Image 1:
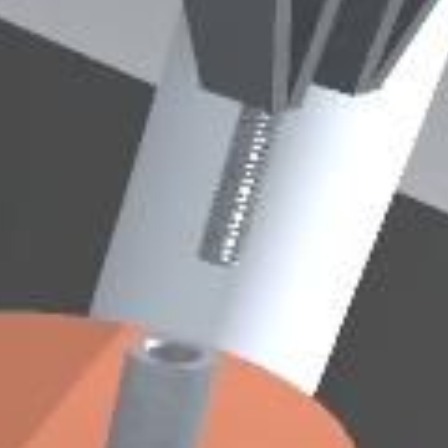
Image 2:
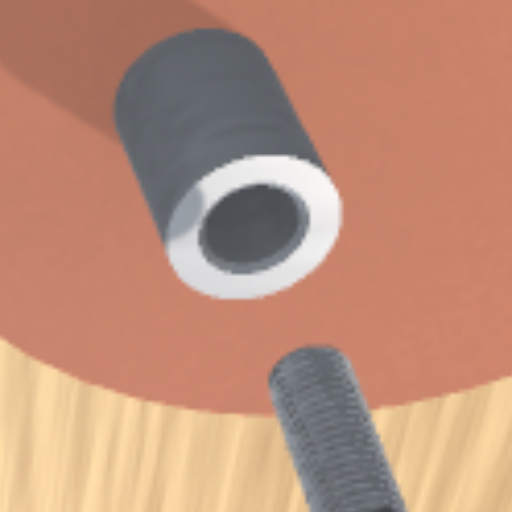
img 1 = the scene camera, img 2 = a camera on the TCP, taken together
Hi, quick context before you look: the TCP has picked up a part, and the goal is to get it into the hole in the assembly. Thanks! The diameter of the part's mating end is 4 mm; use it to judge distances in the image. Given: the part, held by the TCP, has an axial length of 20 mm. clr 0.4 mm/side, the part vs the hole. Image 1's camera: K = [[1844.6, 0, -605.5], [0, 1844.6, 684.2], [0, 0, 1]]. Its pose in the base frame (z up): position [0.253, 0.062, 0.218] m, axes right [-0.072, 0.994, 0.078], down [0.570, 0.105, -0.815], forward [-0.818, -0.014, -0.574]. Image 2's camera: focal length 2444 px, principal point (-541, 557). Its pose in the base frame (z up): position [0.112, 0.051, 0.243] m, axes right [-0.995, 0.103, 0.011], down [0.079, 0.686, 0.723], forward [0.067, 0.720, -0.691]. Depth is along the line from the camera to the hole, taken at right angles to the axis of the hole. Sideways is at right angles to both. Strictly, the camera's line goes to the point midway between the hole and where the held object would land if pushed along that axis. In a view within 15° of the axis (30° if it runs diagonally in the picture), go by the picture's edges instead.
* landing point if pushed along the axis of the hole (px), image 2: (260, 267)
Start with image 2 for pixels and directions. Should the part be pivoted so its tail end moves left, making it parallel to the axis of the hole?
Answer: no
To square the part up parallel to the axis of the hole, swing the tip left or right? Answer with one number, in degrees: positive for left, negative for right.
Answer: +3
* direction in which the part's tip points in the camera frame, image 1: [-0.02, 0.80, 0.60]
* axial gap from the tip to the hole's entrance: 9.4 mm
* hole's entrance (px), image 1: (173, 350)
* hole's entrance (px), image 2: (253, 228)
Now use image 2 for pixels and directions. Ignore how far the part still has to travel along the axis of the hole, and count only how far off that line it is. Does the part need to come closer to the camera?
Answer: Yes.
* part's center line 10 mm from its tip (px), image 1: (249, 156)
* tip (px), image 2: (308, 374)
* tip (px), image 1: (218, 258)
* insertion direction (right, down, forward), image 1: [0.03, 0.82, 0.57]
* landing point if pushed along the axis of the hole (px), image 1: (196, 348)
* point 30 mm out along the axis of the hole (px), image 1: (243, 40)
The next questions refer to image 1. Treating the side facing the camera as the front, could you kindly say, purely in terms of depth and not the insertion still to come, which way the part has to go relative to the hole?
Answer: Toward the front
